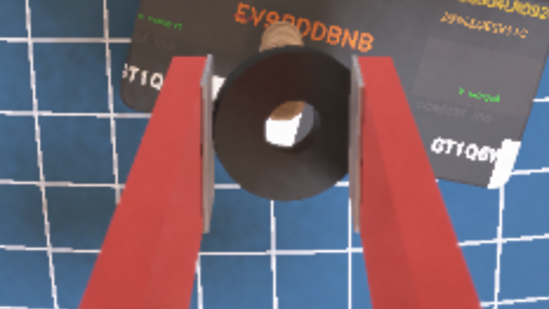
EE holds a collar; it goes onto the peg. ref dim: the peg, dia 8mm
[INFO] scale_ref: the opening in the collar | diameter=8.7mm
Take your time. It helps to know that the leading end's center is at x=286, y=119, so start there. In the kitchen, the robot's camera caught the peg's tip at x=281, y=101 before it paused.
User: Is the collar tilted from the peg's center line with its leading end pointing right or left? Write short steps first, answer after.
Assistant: Leading end at x=286, y=119
10 mm back along its center line: x=303, y=140
If it were straight, that would be at x=287, y=143
The difference has a component of 16.9 px right
At about 6.82 px/mm, that's 16.9 / 6.82 = 2.5 mm
Its rear end leans asin(2.5 / 10) = 14° that way, so its leading end points left
=> left
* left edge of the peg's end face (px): x=264, y=101
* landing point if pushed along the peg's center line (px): x=286, y=106
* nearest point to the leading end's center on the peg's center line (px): x=281, y=114
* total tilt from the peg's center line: 14 degrees
